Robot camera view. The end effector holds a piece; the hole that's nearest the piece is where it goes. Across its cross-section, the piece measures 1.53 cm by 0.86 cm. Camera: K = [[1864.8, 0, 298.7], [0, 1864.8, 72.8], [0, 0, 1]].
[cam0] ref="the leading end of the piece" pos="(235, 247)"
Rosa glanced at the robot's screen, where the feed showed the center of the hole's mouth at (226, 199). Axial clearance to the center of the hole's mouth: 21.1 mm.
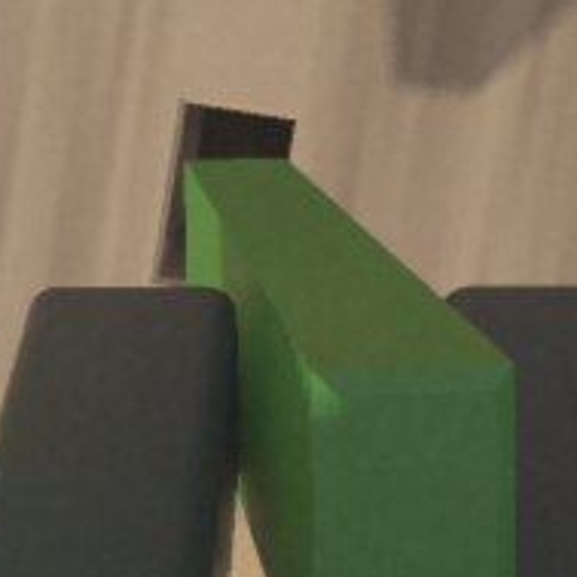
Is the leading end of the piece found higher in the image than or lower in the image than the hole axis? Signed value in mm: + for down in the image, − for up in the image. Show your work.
Tip at (235, 247), hole at (226, 199)
Gap along the axis ≈ 21.1 mm
Pushed straight in, it lands at (247, 204)
Its miss has a component of 4.5 px down in the image
Scale that way ≈ 10.24 px/mm
Offset = 4.5 / 10.24 = 0.4 mm
Answer: 0.4

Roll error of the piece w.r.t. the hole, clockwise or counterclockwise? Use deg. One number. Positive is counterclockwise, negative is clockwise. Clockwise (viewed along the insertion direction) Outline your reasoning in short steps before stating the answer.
Across its tip, its midline runs from (196, 248) to (274, 246)
Matched to the hole, that would run from (196, 241) to (274, 252)
So it's rolled about 10° counterclockwise
Answer: 10

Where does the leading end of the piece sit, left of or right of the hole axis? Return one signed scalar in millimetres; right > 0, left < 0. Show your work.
Tip at (235, 247), hole at (226, 199)
Gap along the axis ≈ 21.1 mm
Pushed straight in, it lands at (247, 204)
Its miss has a component of 21.0 px right
Scale that way ≈ 10.36 px/mm
Offset = 21.0 / 10.36 = 2.0 mm
Answer: 2.0

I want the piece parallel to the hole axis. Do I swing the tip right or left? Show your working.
Tip at (235, 247)
50 mm back along its center line: (314, 379)
If it were straight, that would be at (190, 414)
The difference has a component of 124.4 px right
At about 17.06 px/mm, that's 124.4 / 17.06 = 7.3 mm
Its tail end leans asin(7.3 / 50) = 8° that way, so its tip points left
Answer: right

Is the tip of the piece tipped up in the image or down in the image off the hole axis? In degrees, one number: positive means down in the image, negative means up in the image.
2

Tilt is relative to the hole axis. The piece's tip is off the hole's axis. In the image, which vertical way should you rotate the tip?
Up

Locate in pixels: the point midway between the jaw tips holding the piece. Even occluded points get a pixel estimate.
(338, 371)

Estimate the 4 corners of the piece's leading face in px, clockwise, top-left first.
(195, 170), (274, 168), (275, 323), (197, 326)

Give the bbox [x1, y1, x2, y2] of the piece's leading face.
[195, 168, 275, 326]

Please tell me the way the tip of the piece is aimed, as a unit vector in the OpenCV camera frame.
[-0.13, -0.06, 0.99]
